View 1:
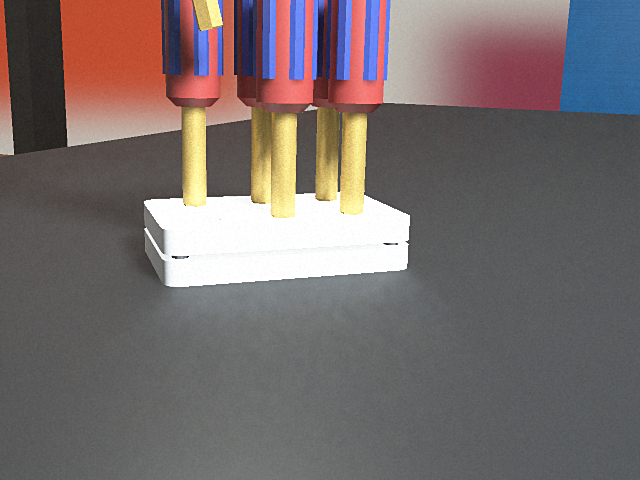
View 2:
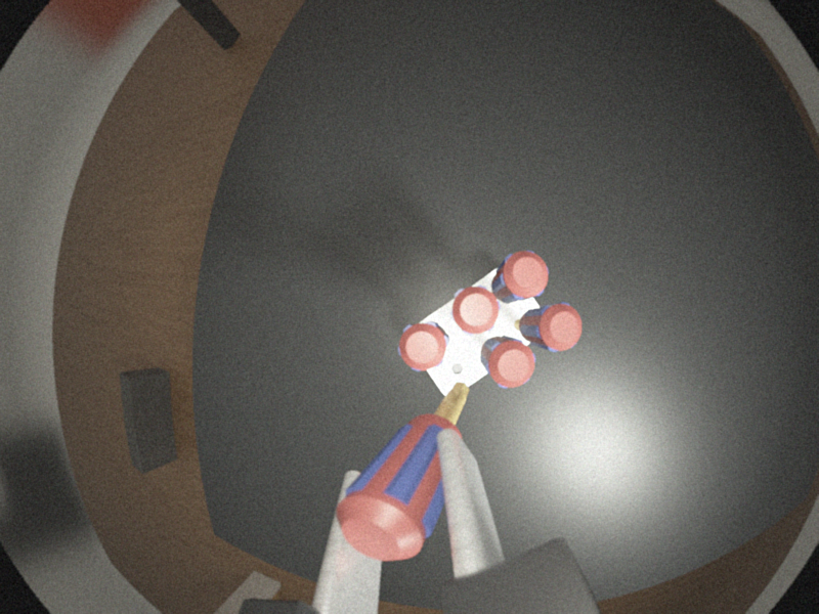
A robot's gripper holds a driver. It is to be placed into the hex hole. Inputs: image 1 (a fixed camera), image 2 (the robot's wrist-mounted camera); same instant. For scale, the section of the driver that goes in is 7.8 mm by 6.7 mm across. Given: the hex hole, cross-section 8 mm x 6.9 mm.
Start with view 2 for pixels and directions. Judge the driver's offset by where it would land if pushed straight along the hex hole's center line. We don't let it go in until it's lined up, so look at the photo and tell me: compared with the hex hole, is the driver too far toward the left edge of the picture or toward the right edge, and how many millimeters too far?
Toward the right edge, 0.8 mm
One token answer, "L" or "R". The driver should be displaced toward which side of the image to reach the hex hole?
L
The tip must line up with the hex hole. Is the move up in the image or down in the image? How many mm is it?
down, 0.4 mm
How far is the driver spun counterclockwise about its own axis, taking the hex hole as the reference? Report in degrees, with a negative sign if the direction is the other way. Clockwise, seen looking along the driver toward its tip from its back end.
-4
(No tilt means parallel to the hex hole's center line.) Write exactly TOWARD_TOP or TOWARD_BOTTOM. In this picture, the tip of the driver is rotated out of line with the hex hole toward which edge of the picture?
TOWARD_TOP
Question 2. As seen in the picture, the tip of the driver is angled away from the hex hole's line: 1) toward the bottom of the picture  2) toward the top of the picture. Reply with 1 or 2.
2
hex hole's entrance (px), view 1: [209, 219]
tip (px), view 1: [211, 28]
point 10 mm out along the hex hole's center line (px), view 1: [209, 186]
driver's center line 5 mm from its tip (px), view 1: [206, 11]
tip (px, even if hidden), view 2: [460, 388]
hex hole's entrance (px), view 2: [457, 368]
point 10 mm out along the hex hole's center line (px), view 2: [457, 371]
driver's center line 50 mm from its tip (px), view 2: [427, 450]
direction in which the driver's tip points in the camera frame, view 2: [0.34, -0.08, 0.94]
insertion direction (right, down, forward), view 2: [0.15, 0.05, 0.99]
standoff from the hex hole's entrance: 56.1 mm
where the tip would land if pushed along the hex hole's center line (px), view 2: [458, 368]
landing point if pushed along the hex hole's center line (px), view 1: [212, 219]
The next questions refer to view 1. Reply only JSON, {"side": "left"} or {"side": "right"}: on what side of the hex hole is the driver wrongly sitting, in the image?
{"side": "right"}
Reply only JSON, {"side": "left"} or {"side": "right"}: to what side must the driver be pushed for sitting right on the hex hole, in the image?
{"side": "left"}
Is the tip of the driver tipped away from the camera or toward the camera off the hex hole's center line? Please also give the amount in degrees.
away, 2°
